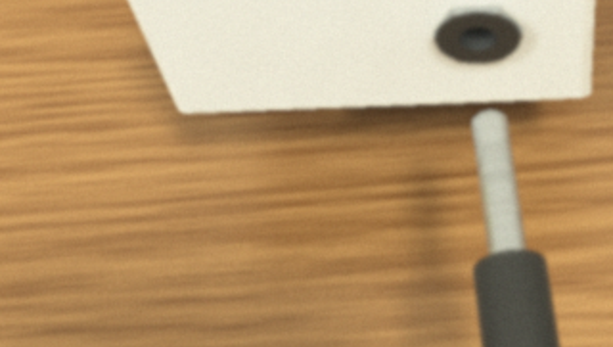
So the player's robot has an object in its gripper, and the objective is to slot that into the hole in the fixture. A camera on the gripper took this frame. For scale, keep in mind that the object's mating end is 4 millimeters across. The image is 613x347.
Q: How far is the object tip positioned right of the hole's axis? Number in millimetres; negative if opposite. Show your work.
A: Tip at (488, 117), hole at (478, 38)
Gap along the axis ≈ 10.5 mm
Pushed straight in, it lands at (487, 41)
Its miss has a component of 9.3 px right
Scale that way ≈ 8.72 px/mm
Offset = 9.3 / 8.72 = 1.1 mm
Answer: 1.1
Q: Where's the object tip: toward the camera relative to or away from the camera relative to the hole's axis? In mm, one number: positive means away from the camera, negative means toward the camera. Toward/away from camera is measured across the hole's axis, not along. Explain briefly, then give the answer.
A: Tip at (488, 117), hole at (478, 38)
Gap along the axis ≈ 10.5 mm
Pushed straight in, it lands at (487, 41)
Its miss has a component of 3.0 px away from the camera
Scale that way ≈ 5.27 px/mm
Offset = 3.0 / 5.27 = 0.6 mm
Answer: 0.6
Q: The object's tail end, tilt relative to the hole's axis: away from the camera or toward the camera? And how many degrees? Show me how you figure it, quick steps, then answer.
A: If it were straight, the object would be seen about 57° from end-on
It's seen about 57° from end-on
Its tail end leans 57 - 57 = 0°
Answer: 0 deg
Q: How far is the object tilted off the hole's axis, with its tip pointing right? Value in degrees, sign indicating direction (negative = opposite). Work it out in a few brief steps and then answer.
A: Tip at (488, 117)
20 mm back along its center line: (512, 284)
If it were straight, that would be at (492, 286)
The difference has a component of 20.0 px right
At about 10.07 px/mm, that's 20.0 / 10.07 = 2.0 mm
Its tail end leans asin(2.0 / 20) = 6° that way, so its tip points left
Answer: -6
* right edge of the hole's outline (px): (497, 38)
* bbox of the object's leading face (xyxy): [476, 110, 501, 124]
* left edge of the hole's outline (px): (458, 38)
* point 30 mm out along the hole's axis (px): (481, 279)
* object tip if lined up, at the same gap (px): (479, 115)
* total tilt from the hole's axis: 6 deg
